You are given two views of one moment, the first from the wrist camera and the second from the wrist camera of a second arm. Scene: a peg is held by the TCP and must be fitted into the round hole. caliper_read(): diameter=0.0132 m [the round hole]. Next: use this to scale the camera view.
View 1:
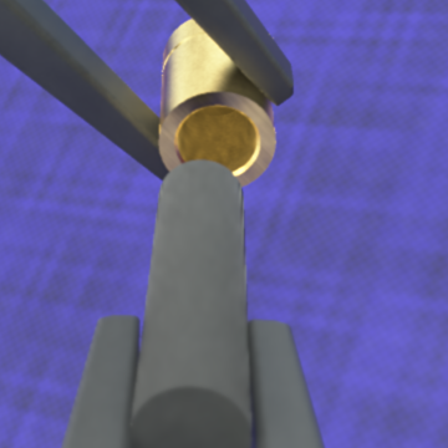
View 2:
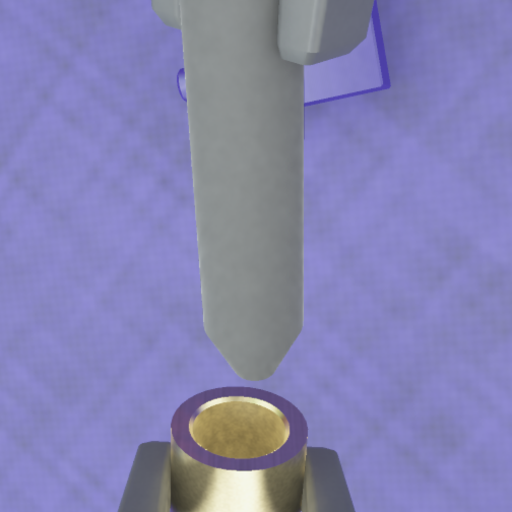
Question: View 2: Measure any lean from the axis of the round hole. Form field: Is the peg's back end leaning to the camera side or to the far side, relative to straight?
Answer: The back end leans 7° to the camera side.
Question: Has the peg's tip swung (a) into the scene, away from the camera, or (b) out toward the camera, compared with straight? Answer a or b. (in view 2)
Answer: a
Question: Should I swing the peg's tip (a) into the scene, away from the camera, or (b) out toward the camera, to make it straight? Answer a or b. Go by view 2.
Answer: b
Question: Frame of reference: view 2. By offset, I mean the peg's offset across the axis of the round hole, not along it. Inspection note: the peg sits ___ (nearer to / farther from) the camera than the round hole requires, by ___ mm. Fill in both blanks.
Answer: Nearer to, 2.0 mm
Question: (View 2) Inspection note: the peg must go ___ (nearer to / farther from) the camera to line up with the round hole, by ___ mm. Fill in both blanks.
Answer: Farther from, 2.0 mm
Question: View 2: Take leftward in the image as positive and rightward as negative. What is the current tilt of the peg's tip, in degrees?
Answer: -4°
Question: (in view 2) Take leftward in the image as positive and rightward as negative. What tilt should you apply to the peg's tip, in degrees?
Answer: 4°
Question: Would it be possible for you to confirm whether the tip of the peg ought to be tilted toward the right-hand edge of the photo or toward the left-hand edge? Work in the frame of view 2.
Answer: It ought to be tilted toward the left-hand edge.
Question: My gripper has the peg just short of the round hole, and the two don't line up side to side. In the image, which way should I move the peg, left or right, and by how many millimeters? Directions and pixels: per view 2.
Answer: Left, 1.7 mm
